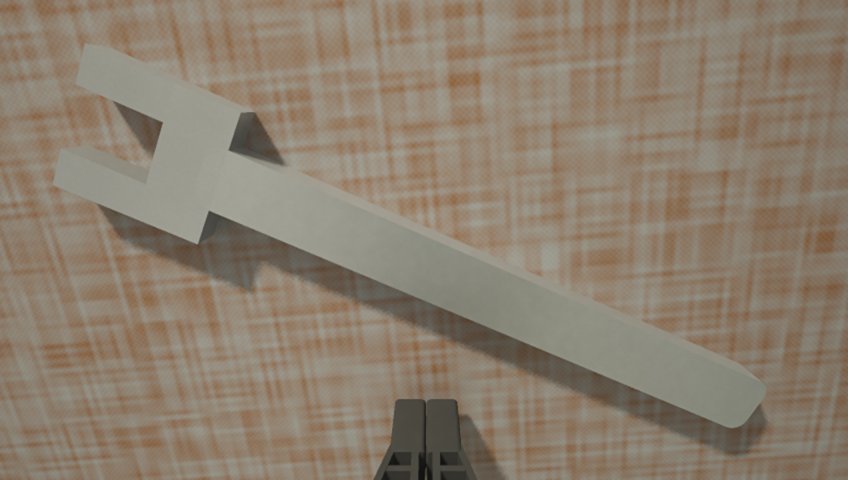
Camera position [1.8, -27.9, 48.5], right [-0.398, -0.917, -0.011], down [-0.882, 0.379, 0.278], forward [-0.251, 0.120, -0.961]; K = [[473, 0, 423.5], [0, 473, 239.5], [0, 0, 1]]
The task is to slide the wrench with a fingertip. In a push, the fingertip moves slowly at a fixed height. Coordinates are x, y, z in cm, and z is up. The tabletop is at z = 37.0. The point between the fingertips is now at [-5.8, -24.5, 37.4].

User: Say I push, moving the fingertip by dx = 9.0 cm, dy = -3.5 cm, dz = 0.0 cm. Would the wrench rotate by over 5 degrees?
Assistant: Yes.

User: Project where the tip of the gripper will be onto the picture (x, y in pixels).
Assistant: [412, 40]

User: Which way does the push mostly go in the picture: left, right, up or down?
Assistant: up

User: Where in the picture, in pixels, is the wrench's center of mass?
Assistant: [408, 256]
